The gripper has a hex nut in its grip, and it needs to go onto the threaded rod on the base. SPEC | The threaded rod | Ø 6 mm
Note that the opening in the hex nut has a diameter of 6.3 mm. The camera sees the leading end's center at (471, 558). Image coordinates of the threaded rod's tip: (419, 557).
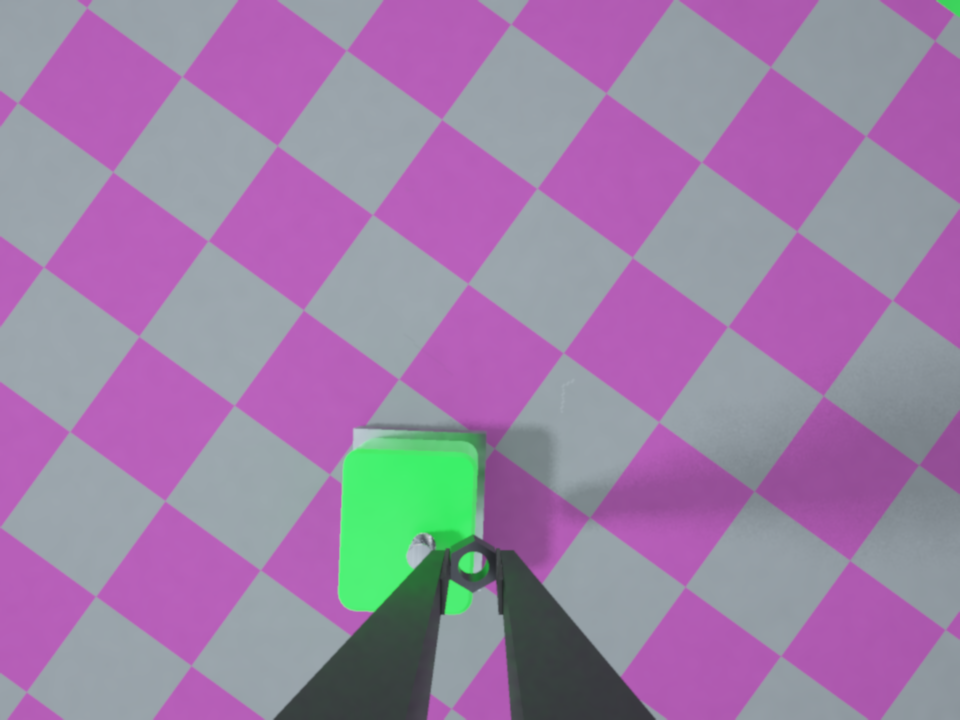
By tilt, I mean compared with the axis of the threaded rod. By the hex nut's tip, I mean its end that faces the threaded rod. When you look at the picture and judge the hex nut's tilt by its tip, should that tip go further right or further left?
The tip should go further right.
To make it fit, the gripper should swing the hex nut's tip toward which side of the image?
Right
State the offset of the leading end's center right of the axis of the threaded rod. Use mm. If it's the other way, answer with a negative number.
+11.3
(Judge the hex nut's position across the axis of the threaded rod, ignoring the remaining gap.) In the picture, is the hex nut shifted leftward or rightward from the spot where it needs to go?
It's shifted rightward.
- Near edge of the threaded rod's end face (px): (422, 544)
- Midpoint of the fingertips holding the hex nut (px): (472, 563)
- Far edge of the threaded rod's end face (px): (417, 570)
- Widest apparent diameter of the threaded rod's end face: 27 px
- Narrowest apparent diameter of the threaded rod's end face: 26 px
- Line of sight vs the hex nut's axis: 19 degrees
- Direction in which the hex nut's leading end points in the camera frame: [-0.08, -0.02, 1.00]
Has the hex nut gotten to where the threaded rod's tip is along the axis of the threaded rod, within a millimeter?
Yes
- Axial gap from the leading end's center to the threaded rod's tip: 0.6 mm
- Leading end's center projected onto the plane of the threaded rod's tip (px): (472, 558)
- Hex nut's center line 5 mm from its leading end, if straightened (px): (471, 566)
